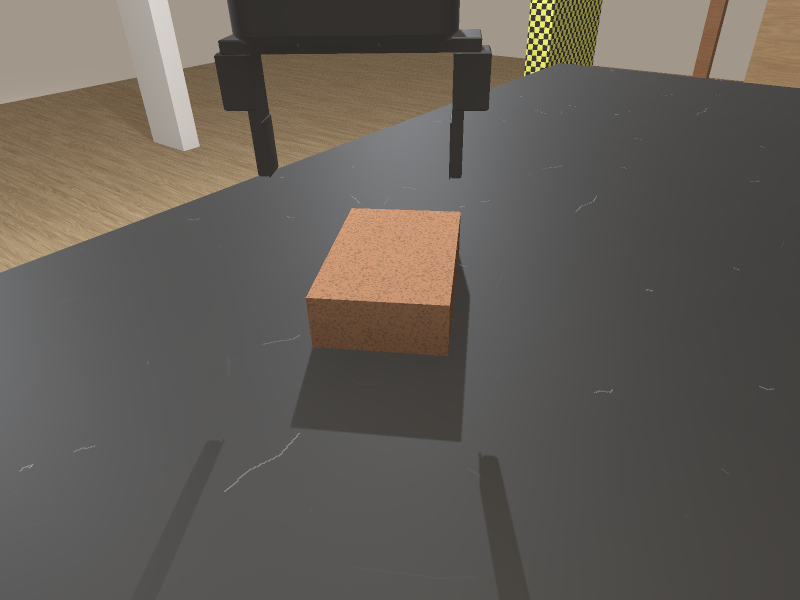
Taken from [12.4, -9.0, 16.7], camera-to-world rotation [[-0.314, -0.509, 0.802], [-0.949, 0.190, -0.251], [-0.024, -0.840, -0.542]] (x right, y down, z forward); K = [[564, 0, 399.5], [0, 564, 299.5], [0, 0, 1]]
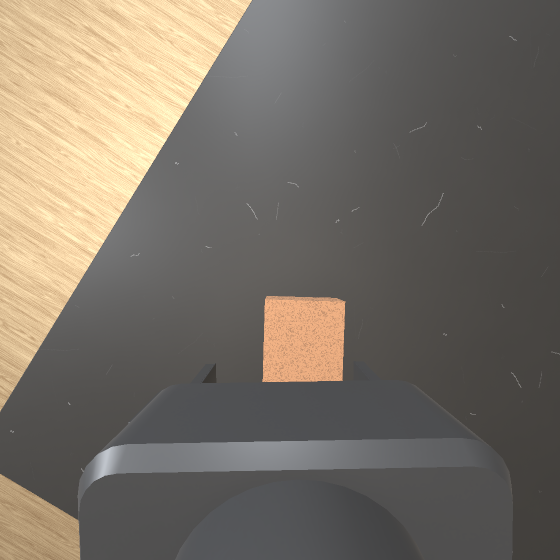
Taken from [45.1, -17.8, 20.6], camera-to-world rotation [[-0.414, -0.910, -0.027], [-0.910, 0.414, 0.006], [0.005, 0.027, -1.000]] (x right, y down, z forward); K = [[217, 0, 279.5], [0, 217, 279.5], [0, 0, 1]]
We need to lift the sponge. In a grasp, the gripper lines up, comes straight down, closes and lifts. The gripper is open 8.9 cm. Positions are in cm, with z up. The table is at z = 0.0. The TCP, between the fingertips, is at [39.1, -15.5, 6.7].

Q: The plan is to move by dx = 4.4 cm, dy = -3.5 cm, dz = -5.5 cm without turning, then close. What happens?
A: The fingers miss it, and close on air.

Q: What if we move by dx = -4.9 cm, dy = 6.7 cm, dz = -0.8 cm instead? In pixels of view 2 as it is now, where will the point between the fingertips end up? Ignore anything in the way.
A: [225, 471]

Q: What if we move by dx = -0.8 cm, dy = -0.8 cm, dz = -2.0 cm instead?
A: [298, 366]

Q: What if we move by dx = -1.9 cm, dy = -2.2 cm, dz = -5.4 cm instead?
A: [314, 354]

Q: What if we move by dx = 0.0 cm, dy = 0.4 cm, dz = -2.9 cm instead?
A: [279, 358]
